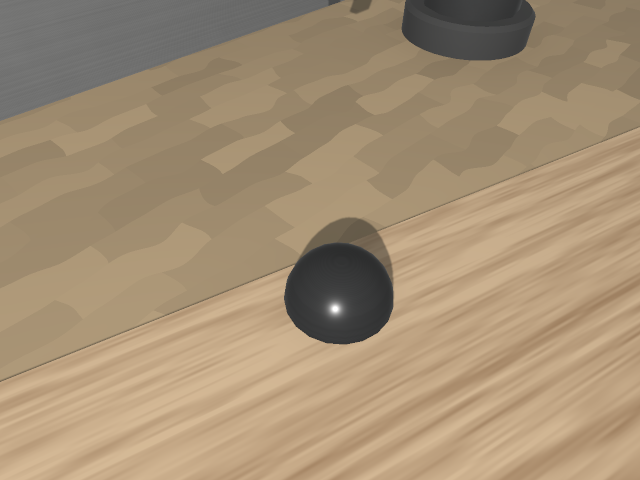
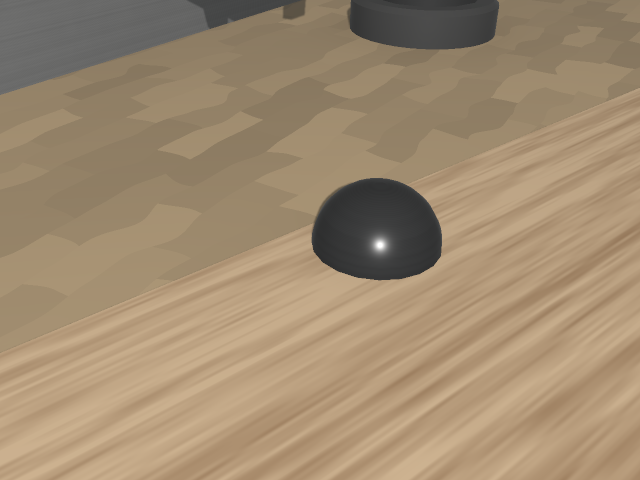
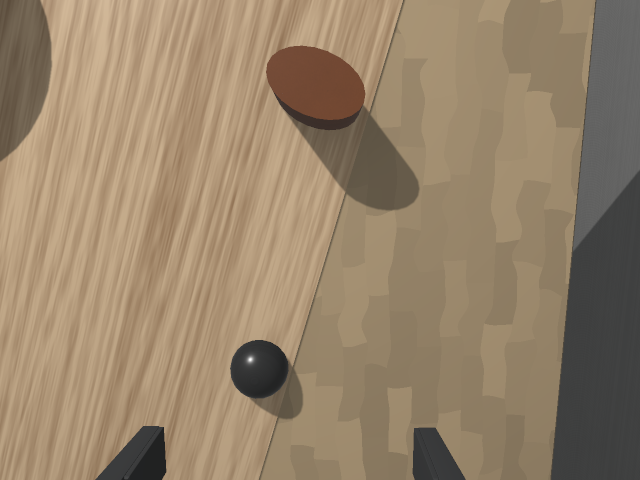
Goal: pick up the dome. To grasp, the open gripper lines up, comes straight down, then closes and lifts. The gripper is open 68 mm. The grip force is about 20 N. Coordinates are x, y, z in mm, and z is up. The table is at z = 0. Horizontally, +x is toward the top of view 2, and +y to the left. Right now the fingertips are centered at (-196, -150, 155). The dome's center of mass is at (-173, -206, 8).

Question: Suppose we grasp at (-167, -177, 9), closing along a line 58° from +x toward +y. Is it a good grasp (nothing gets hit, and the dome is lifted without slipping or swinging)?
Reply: No

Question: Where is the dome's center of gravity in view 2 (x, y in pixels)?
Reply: (378, 222)
